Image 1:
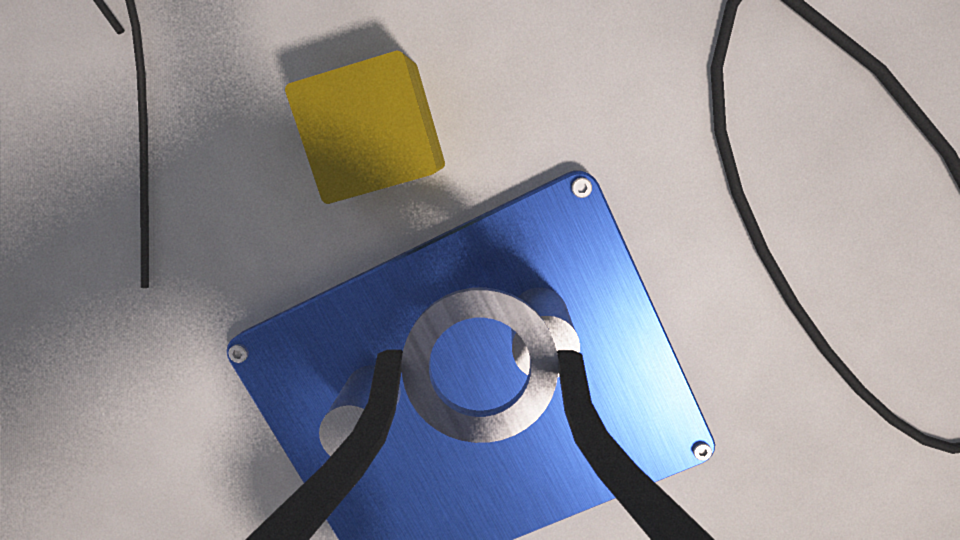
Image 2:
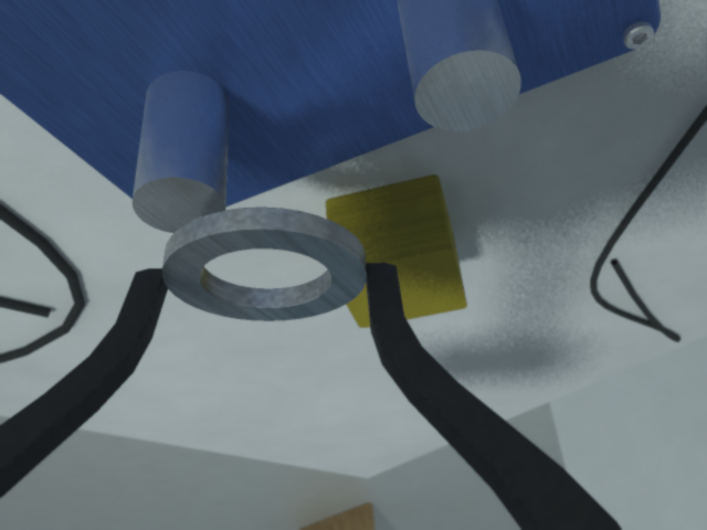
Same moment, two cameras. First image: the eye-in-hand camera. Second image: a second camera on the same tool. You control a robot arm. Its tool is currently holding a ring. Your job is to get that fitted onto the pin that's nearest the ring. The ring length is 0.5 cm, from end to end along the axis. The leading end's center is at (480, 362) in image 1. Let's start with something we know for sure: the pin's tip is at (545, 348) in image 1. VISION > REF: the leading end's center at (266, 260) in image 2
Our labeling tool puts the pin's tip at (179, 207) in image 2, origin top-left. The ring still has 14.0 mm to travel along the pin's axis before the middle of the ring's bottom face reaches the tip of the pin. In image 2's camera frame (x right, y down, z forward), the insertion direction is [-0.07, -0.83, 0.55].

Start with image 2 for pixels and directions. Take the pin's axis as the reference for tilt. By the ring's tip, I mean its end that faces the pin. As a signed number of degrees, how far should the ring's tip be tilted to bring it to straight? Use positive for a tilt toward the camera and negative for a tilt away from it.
-6°
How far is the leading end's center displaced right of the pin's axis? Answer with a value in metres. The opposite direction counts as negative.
0.0180
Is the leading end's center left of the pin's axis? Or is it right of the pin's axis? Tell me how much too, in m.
right, 0.0180 m
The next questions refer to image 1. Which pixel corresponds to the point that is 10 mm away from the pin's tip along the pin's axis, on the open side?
(548, 361)
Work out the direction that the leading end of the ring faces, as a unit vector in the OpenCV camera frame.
[0.00, -0.13, 0.99]
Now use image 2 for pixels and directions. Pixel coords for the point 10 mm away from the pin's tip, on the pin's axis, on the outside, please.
(176, 246)
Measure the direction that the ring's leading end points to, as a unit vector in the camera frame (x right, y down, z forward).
[-0.04, -0.88, 0.47]
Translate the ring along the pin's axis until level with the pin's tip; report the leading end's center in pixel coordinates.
(266, 205)
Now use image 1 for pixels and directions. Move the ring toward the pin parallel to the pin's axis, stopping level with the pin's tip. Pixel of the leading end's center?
(481, 344)
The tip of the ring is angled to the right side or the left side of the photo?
It is angled to the left side.
